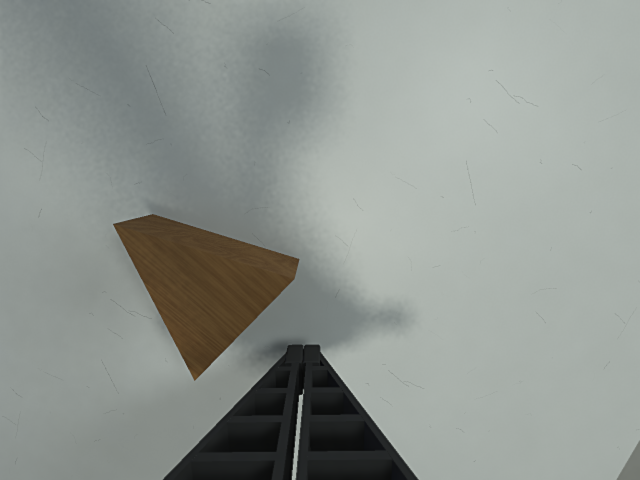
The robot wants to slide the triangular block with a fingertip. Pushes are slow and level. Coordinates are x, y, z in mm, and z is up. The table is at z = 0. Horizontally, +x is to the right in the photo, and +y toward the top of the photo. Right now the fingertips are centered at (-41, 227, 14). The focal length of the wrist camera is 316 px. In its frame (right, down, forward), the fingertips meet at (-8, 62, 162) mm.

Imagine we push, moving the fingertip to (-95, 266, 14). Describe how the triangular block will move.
It slides, and turns clockwise by about 45° (seen from above).

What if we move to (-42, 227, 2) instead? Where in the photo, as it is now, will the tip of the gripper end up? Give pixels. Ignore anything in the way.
(302, 347)

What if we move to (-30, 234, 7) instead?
(325, 339)
